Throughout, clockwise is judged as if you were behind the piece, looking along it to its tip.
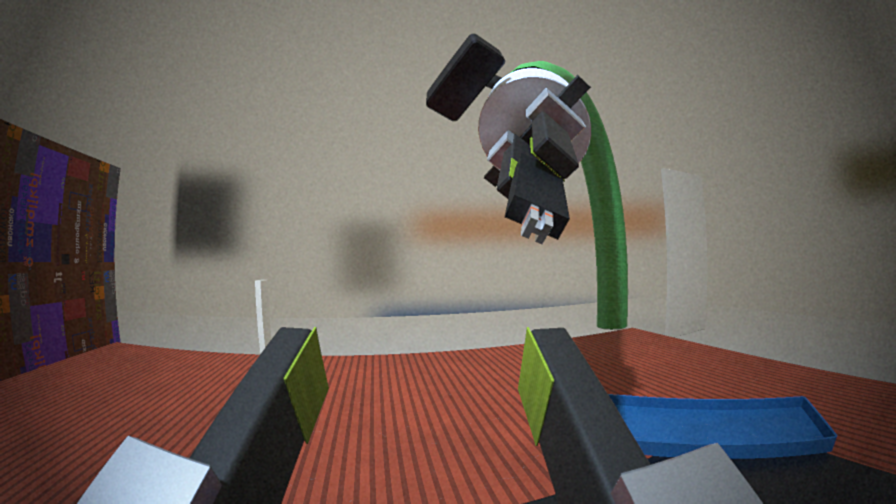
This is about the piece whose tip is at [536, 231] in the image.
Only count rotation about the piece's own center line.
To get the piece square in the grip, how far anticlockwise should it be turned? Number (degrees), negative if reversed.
18.9
